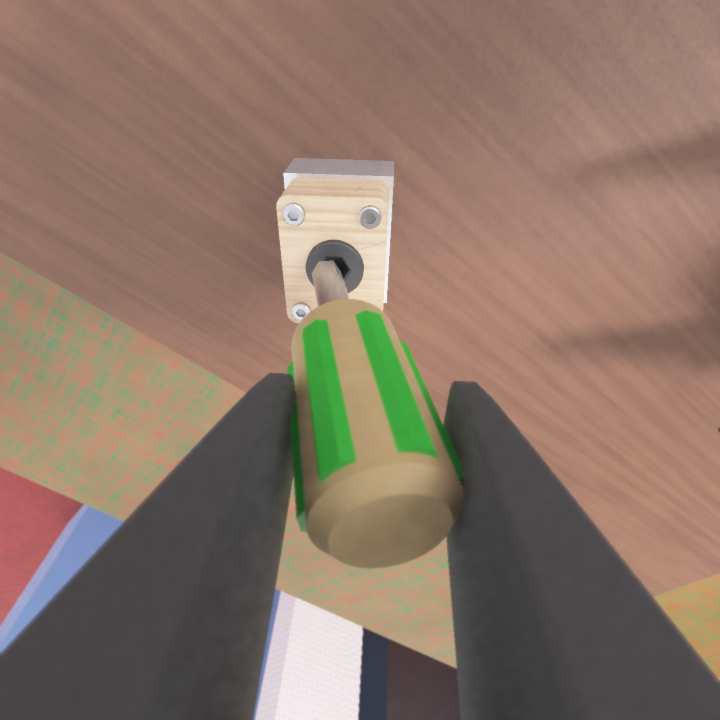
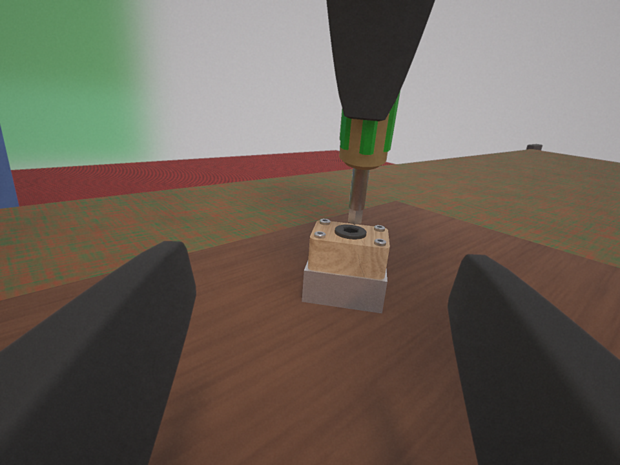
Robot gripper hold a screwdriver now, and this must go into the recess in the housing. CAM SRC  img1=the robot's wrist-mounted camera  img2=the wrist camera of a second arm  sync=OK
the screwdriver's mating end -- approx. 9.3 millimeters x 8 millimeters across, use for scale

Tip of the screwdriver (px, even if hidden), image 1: (326,272)
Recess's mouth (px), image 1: (334,270)
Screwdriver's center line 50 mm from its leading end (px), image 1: (349,367)
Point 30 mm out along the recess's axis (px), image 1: (322,318)
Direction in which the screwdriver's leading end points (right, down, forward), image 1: [-0.17, -0.59, 0.79]
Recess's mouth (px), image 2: (350,229)
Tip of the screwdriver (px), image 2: (354,221)
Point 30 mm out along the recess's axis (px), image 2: (356,180)
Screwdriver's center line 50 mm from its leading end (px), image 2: (364,140)
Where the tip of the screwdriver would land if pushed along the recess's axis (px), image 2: (353,228)
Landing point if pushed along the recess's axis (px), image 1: (328,265)
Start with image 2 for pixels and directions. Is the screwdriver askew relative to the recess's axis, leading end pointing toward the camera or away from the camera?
Away
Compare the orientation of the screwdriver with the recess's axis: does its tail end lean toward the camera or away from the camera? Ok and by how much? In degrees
Toward, 13°
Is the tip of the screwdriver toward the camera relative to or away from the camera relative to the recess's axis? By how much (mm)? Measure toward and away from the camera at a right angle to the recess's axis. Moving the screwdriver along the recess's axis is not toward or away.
Away, 2.0 mm
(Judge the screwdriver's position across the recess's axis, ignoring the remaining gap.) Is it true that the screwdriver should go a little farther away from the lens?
No
